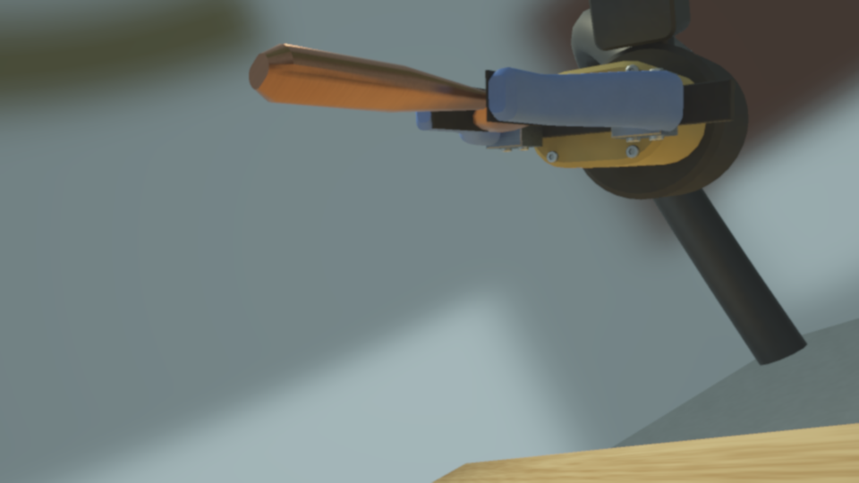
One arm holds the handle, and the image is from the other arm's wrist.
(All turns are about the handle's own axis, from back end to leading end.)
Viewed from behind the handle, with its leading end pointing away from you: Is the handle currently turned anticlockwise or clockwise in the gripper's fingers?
Clockwise

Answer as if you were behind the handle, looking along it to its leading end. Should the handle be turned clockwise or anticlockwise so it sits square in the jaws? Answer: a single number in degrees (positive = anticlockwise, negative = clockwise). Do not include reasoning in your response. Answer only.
32

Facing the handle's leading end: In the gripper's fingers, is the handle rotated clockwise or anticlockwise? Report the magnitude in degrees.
Anticlockwise, 32°
